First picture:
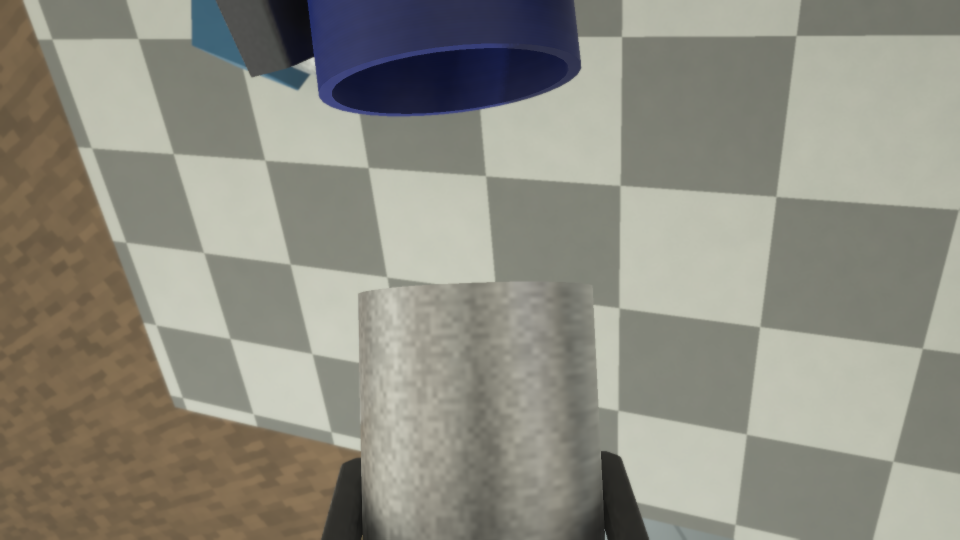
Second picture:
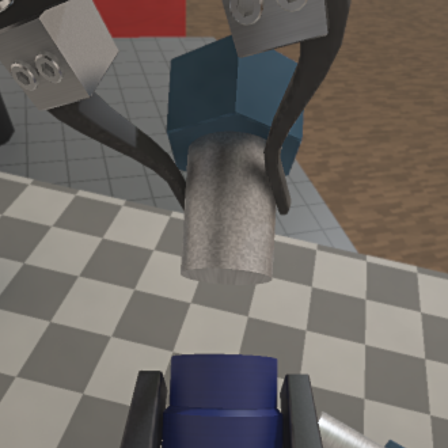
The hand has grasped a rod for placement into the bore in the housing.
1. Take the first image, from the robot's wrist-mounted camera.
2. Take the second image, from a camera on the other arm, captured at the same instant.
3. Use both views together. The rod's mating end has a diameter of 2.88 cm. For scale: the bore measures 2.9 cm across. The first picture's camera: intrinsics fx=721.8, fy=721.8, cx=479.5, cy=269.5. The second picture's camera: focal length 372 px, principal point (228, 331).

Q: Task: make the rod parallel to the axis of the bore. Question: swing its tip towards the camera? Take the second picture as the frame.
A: yes
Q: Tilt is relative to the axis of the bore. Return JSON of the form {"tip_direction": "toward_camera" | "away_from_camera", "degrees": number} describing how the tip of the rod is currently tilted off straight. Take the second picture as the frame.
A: {"tip_direction": "away_from_camera", "degrees": 7}
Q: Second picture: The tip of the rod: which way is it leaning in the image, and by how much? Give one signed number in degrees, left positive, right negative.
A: 2°
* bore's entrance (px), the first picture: (450, 85)
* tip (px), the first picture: (475, 291)
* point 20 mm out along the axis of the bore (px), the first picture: (469, 246)
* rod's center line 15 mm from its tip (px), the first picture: (479, 414)
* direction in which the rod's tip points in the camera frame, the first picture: [-0.03, -1.00, 0.09]
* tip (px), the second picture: (226, 277)
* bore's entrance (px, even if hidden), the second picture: (224, 358)
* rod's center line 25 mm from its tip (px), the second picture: (230, 198)
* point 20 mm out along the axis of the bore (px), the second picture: (226, 294)
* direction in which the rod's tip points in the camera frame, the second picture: [-0.06, 1.00, -0.02]
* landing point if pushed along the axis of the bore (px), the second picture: (224, 358)
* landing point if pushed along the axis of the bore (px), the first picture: (451, 85)
